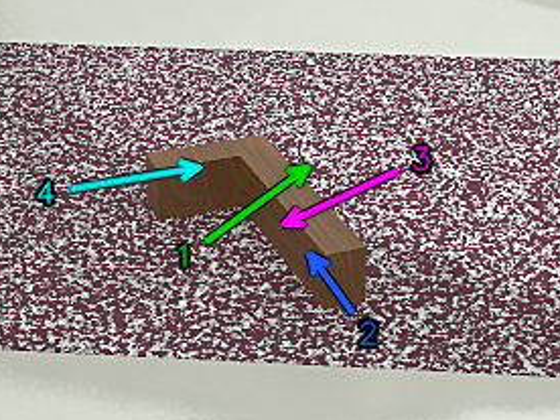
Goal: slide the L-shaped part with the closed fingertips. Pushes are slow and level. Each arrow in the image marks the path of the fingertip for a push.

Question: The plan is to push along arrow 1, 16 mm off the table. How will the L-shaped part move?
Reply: It slides, and turns counterclockwise by about 45° (seen from above).
